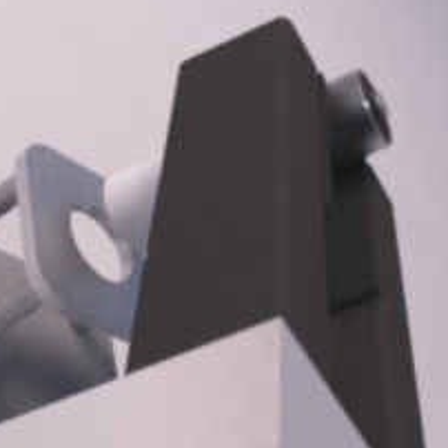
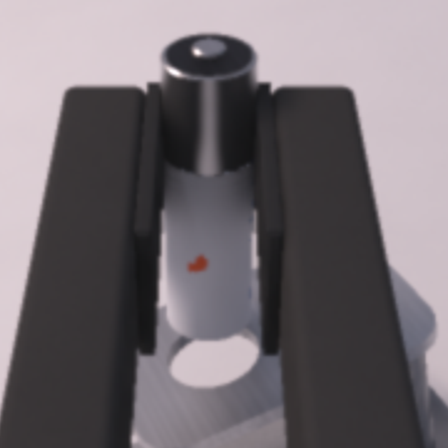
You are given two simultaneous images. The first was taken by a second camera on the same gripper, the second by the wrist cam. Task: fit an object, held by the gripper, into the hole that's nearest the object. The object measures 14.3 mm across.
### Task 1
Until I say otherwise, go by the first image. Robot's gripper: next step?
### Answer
Tilt the object's tail end 9.5° toward the top of the picture and 4.3° toward the viewer, pivoting on its tip. Shift the object 2.1 mm toward the bottom of the picture and 4.8 mm toward the viewer. Then push it straight in.
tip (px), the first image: [123, 214]
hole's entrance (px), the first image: [102, 242]
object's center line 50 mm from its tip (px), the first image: [376, 106]
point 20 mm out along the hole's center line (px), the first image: [188, 186]
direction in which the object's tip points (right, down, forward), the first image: [-0.89, 0.37, 0.25]
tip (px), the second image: [209, 314]
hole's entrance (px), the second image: [212, 353]
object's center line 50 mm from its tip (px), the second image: [209, 53]
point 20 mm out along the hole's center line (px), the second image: [189, 261]
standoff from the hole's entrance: 4.1 mm
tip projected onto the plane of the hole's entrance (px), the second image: [213, 332]
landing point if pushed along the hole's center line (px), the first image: [106, 225]
